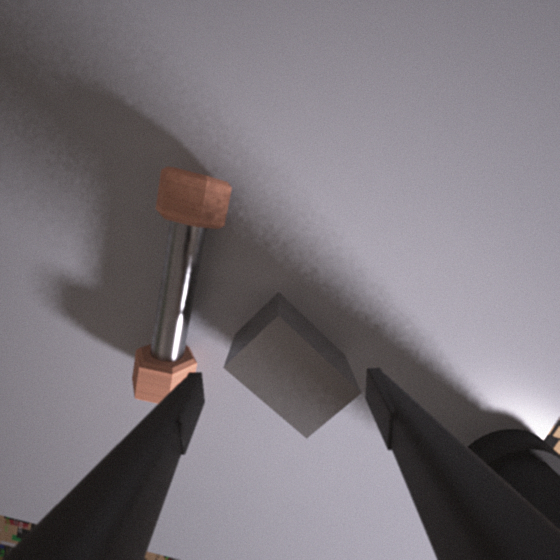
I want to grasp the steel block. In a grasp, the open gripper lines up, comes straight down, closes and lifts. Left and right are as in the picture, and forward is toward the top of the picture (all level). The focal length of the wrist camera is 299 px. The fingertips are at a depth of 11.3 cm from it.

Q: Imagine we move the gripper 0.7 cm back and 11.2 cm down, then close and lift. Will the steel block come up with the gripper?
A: No.

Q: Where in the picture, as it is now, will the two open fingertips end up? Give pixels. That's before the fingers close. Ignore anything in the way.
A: [241, 306] and [323, 304]
